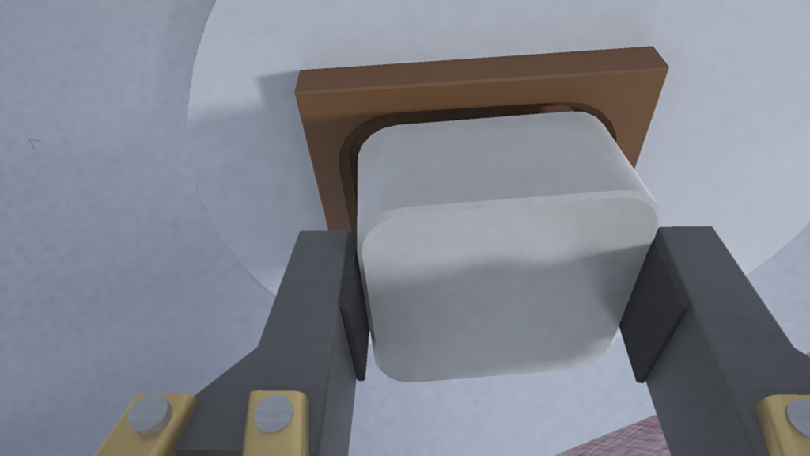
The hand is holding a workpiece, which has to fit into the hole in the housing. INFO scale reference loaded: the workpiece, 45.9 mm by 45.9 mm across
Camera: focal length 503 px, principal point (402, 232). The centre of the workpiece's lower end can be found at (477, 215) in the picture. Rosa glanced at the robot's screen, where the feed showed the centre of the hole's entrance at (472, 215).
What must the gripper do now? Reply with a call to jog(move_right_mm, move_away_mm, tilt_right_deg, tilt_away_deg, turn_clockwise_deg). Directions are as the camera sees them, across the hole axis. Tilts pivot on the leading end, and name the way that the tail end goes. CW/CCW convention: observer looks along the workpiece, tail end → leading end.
jog(-1.0, 5.0, -3, 3, -1)

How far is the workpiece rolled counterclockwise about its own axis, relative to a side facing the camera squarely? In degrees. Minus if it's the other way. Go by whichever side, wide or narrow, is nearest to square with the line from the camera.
-13

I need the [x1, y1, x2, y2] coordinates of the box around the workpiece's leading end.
[357, 109, 609, 294]

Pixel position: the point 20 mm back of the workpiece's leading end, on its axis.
(496, 289)

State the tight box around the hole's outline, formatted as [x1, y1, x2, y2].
[341, 107, 617, 291]

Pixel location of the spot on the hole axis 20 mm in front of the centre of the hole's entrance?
(484, 287)

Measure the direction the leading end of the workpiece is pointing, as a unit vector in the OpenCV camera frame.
[-0.06, -0.68, 0.73]

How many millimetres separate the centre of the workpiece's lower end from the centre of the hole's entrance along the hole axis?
5.2 mm

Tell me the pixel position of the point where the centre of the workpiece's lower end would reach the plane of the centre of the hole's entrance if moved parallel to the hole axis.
(474, 198)
